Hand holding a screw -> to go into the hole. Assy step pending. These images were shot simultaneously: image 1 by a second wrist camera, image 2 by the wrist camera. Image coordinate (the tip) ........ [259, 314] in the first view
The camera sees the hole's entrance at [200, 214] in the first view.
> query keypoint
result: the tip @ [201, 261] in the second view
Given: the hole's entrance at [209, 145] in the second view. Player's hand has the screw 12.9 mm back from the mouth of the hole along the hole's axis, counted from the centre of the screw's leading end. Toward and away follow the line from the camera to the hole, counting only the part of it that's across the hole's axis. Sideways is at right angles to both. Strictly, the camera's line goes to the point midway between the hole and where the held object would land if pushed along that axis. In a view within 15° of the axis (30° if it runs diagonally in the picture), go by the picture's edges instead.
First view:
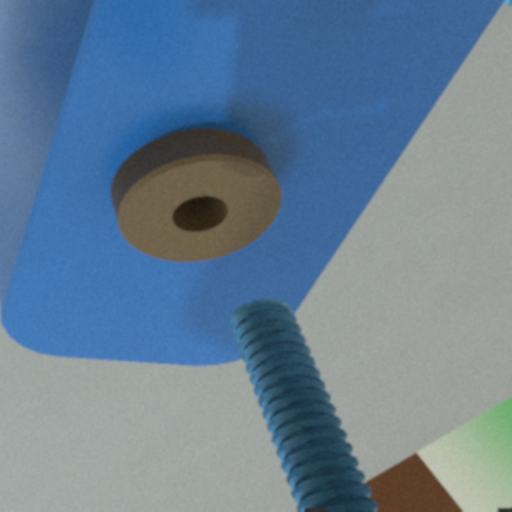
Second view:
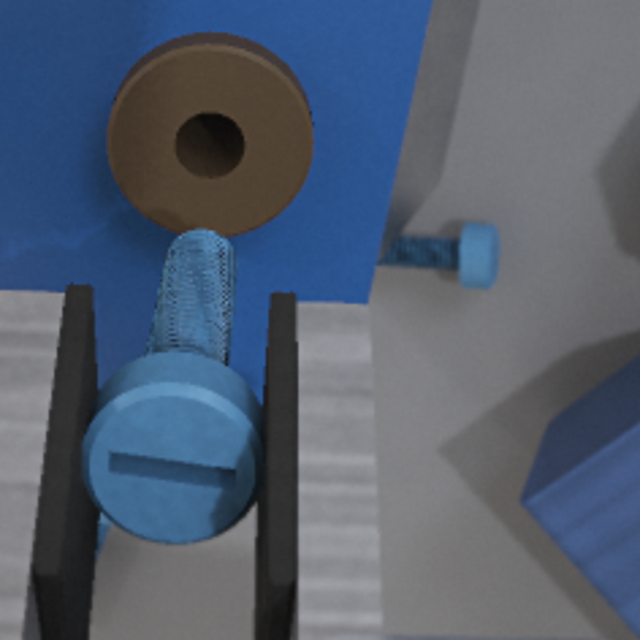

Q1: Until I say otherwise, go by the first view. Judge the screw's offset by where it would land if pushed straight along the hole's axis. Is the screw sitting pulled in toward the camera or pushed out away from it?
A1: Pulled in toward the camera, 3.4 mm.
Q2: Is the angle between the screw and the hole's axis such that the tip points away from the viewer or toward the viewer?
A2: Toward
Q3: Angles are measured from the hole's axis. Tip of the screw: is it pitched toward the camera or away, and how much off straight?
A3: Toward, 3°
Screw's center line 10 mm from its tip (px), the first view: [314, 452]
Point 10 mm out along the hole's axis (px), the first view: [235, 309]
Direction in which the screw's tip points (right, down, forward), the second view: [0.02, -0.41, 0.91]
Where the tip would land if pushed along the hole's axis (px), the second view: [206, 193]
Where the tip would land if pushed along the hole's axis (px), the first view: [209, 187]
